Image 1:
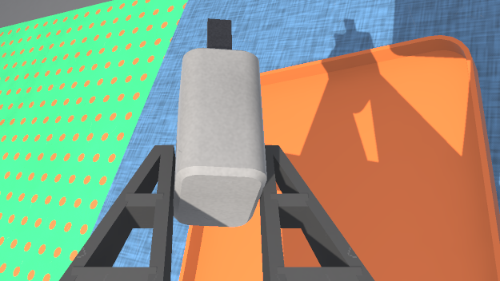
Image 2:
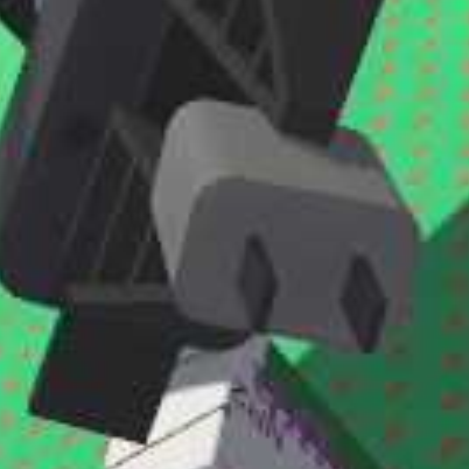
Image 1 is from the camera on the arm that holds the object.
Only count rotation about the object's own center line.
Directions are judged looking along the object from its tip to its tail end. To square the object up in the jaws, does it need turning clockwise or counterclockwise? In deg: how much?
Clockwise, 6°
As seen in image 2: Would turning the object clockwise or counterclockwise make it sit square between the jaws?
Clockwise
